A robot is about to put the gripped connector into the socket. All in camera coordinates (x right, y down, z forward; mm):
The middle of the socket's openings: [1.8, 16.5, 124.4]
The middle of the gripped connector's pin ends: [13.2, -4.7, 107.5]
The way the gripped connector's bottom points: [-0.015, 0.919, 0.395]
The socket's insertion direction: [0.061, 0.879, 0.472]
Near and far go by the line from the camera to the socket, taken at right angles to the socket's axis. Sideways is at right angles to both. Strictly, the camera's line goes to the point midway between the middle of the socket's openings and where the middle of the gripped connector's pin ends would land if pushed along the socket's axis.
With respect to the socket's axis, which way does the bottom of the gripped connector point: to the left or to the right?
Left

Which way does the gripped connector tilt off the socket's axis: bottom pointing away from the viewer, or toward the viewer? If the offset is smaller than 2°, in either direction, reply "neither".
Toward

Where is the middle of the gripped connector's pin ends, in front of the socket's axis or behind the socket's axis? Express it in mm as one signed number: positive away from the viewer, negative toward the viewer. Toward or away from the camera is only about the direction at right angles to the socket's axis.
-4.3

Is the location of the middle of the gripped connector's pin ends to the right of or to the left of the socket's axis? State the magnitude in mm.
13.2 mm right
